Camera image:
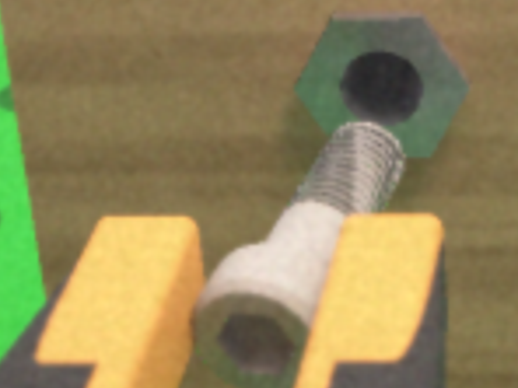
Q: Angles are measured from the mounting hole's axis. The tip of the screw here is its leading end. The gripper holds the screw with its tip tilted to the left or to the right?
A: The tip is tilted to the right.
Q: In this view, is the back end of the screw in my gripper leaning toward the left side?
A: Yes
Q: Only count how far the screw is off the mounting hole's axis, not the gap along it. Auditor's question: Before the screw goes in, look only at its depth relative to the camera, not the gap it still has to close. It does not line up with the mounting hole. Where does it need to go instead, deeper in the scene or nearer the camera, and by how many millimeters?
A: Nearer the camera, 0.9 mm
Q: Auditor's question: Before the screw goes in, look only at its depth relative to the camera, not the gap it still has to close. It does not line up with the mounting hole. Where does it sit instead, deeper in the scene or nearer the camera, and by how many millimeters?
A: Deeper in the scene, 0.9 mm
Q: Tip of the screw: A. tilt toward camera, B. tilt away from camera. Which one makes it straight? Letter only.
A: B
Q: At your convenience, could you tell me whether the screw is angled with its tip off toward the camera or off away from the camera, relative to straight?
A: Toward
